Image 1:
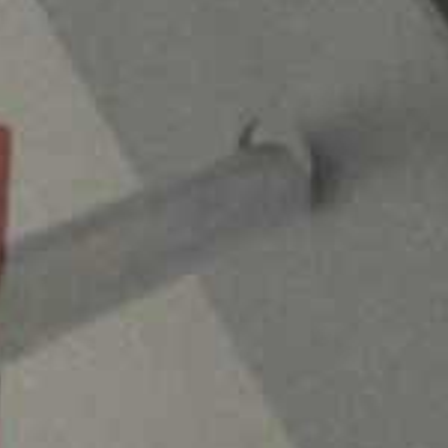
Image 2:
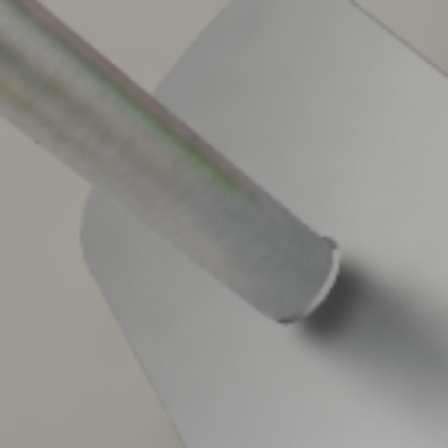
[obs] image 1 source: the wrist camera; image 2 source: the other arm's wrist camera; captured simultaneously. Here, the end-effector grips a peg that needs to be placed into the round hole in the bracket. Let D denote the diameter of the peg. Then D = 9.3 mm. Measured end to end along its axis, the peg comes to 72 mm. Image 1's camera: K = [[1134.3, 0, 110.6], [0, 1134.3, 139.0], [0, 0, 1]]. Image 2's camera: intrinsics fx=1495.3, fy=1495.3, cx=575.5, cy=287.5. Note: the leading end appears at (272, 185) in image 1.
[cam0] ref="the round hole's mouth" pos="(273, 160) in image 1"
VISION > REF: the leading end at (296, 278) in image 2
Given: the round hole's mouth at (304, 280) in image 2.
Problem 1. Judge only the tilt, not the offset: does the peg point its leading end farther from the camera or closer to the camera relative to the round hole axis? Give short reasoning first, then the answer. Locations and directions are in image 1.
If it were straight, the peg would be seen about 41° from end-on
It's seen about 37° from end-on
Its rear end leans 41 - 37 = 4° closer to the camera, so its leading end points farther from the camera
=> Farther
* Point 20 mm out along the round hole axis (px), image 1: (147, 213)
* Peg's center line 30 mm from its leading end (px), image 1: (82, 269)
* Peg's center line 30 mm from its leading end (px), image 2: (56, 88)
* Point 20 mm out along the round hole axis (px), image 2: (144, 175)
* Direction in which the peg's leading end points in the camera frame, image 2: [0.55, 0.53, 0.65]
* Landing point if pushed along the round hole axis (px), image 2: (313, 290)
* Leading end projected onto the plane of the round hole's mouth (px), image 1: (285, 179)

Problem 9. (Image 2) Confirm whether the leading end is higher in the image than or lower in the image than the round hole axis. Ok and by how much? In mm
Lower, 0.3 mm
